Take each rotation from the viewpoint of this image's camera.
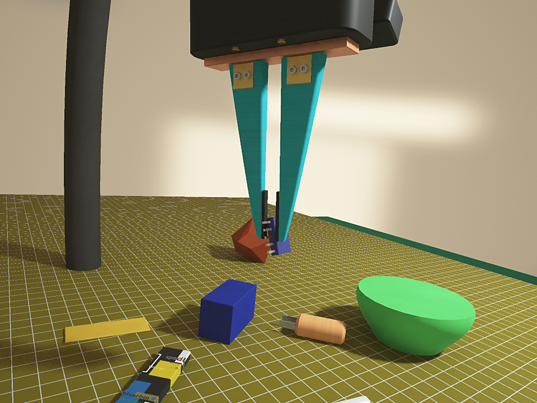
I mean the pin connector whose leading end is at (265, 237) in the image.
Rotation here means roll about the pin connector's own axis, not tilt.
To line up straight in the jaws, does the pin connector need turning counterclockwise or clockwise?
Clockwise
